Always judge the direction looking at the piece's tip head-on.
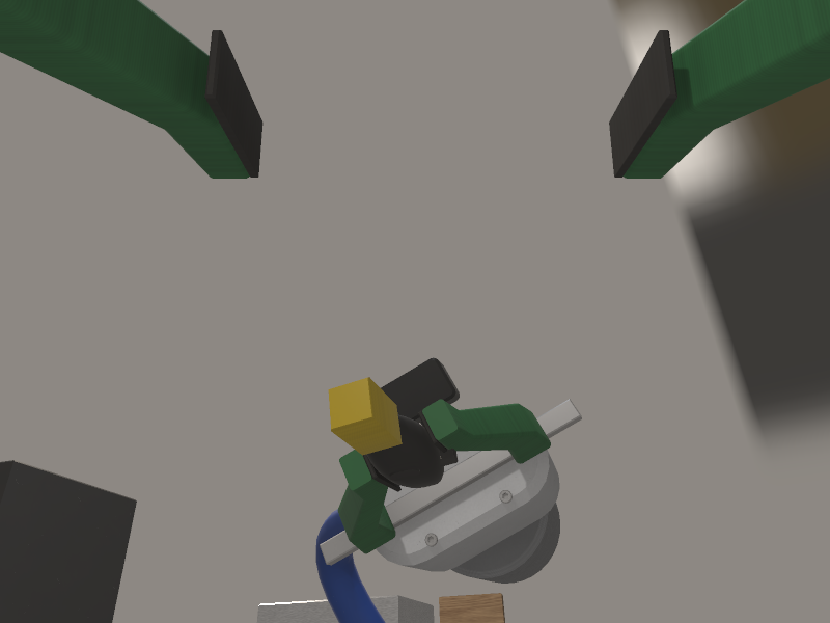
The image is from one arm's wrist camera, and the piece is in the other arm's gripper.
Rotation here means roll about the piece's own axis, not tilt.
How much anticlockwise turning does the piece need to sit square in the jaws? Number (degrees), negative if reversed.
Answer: 16

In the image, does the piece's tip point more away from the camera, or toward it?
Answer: toward

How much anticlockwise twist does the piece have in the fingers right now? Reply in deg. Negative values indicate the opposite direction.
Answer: -16
